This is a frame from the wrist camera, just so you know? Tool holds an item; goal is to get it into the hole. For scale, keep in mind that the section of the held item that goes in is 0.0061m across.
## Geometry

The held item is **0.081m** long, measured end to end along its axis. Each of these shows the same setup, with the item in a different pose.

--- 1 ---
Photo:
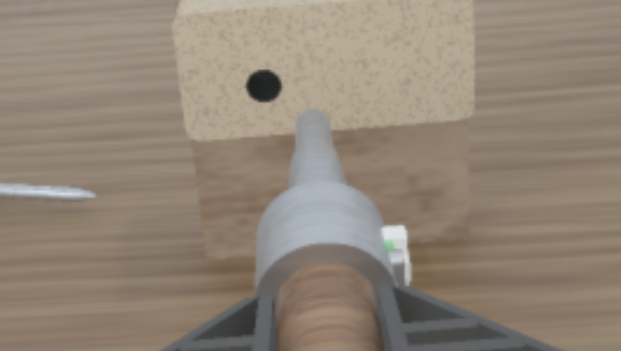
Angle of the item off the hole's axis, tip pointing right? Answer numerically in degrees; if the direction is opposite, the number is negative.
0
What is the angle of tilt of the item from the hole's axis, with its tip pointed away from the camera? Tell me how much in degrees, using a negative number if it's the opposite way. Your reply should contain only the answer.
0
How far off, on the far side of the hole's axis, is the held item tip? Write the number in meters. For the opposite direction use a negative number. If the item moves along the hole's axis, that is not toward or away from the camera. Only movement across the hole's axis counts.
-0.0001
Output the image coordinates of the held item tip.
[312, 124]

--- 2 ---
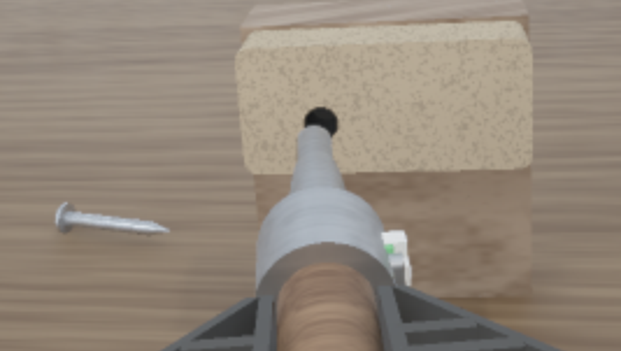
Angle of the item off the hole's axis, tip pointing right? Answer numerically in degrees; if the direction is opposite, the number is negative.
-8
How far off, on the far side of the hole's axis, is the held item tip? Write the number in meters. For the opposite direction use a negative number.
-0.0037
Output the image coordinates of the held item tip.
[313, 141]

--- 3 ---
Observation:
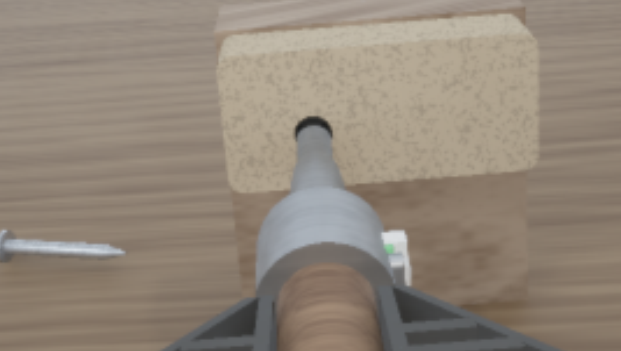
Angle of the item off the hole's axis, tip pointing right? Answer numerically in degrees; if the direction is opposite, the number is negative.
0
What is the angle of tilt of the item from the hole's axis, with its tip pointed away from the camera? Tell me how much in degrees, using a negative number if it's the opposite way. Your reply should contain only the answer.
0
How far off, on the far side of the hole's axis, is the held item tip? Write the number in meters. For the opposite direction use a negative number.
0.0000
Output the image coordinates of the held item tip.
[313, 141]

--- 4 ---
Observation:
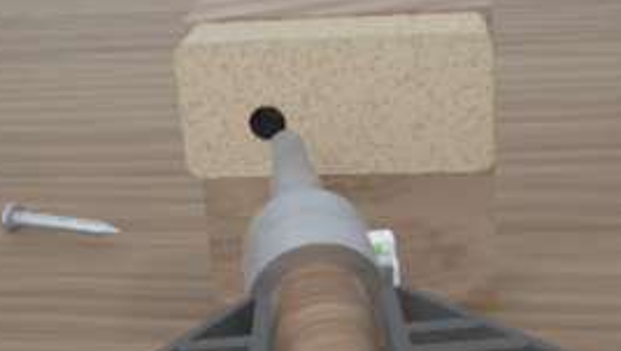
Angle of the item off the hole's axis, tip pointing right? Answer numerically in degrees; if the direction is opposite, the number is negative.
-11
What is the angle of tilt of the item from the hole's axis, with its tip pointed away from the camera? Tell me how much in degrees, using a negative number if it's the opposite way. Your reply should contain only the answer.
4
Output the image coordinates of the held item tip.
[287, 145]
